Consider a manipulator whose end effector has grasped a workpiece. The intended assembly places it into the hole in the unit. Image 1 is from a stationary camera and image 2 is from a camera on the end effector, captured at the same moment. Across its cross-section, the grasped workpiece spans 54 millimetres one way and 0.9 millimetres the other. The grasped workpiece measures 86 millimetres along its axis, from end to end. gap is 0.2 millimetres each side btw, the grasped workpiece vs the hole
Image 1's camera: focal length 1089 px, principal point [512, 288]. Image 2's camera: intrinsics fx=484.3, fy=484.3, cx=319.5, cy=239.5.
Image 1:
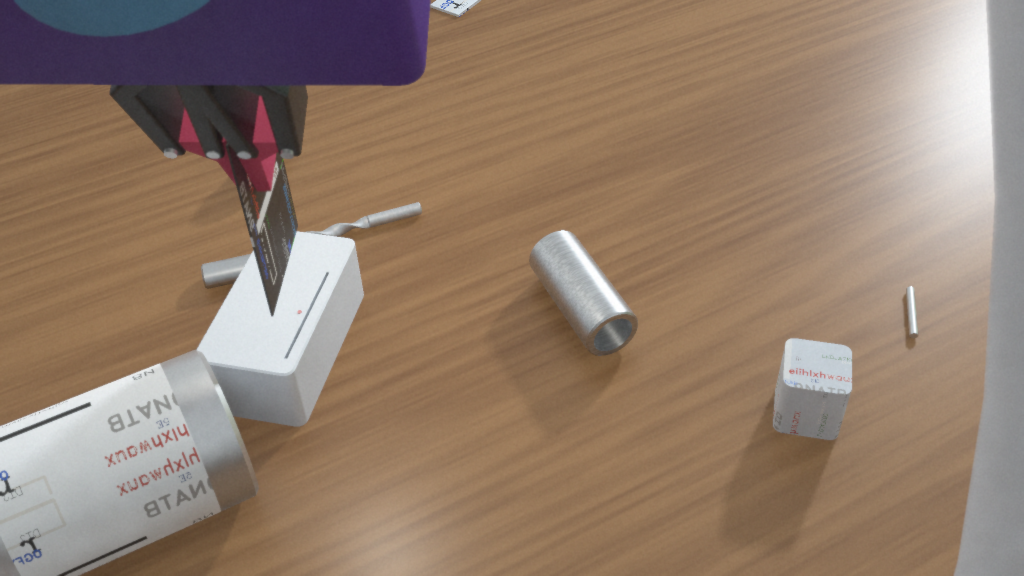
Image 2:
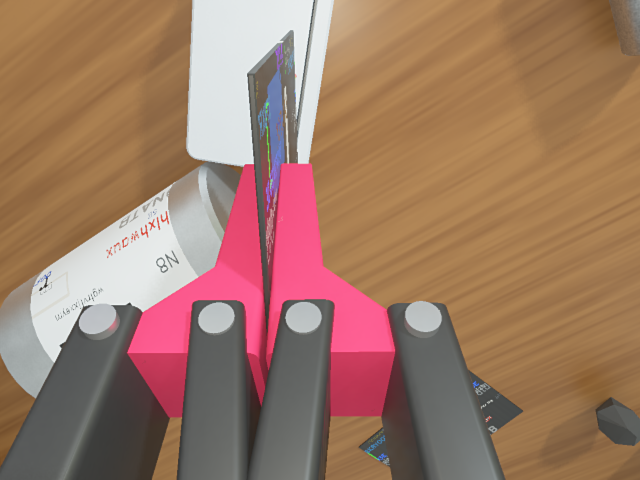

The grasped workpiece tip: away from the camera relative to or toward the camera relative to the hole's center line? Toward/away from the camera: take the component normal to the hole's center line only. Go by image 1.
toward

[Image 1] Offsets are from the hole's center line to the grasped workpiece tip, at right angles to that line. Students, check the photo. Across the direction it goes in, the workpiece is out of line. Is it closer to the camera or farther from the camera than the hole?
Closer

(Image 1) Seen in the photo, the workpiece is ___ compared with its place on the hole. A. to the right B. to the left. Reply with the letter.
B

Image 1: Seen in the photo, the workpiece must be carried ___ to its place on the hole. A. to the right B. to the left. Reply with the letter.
A

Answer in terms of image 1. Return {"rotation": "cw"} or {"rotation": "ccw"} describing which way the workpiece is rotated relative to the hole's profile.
{"rotation": "ccw"}

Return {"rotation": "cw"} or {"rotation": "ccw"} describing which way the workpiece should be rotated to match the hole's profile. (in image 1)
{"rotation": "cw"}
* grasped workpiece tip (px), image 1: [285, 269]
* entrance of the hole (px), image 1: [307, 313]
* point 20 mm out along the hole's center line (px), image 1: [300, 281]
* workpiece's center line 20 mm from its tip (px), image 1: [276, 234]
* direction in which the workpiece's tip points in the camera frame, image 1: [0.03, 0.70, 0.71]
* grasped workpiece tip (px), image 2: [295, 129]
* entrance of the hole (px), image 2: [304, 77]
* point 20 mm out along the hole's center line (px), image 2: [302, 86]
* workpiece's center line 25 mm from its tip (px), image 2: [290, 153]
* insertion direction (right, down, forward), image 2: [0.01, -0.44, 0.90]
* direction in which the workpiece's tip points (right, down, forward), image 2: [0.00, -0.45, 0.90]
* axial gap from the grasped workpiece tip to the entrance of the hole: 37 mm
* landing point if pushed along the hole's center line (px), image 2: [300, 106]
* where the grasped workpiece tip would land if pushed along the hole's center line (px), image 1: [299, 329]
